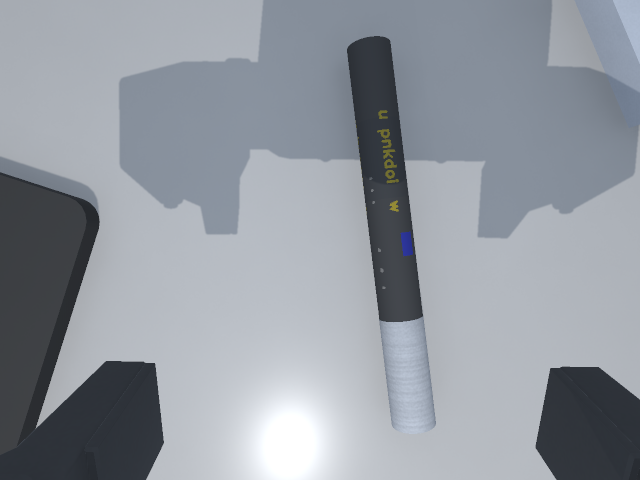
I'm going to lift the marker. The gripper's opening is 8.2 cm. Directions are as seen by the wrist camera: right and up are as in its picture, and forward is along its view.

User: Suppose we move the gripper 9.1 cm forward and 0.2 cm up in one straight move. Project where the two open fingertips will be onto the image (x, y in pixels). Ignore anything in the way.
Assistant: (240, 317) and (429, 319)

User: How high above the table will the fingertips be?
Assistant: -1.8 cm

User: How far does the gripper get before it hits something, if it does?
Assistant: About 7.0 cm
